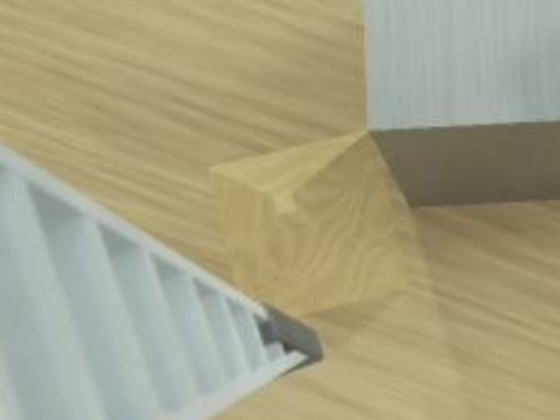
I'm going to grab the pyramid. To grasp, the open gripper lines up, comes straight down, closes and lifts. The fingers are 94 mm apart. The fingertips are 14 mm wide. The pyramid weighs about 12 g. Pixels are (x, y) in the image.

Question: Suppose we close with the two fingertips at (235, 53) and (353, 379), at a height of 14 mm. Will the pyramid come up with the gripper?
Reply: No.
